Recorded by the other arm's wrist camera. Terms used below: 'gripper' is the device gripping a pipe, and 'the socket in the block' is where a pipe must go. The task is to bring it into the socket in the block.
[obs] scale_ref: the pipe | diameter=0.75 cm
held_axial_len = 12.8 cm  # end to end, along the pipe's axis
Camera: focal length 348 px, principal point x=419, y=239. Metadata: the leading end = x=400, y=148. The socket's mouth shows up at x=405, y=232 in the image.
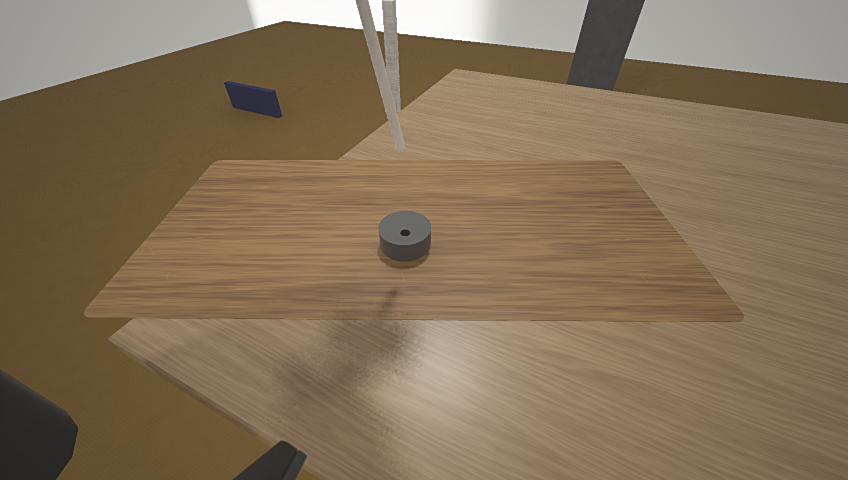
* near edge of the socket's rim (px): x=405, y=236
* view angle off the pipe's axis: 57°
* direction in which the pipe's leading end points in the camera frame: [0.18, 0.65, 0.74]
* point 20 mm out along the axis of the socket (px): x=404, y=216
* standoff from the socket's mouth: 89.7 mm
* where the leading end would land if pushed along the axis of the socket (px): x=404, y=233

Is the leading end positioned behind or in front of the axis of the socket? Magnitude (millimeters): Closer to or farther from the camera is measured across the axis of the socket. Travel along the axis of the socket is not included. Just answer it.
0.5 mm in front

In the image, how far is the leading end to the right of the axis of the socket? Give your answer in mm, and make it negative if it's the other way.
-0.7

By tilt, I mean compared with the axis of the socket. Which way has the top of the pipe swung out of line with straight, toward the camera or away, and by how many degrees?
Toward the camera, 5°

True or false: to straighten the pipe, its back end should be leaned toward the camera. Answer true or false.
false

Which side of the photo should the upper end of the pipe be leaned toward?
The right.

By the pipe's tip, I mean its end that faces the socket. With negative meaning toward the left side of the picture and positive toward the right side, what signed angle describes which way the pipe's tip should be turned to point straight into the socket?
-10°
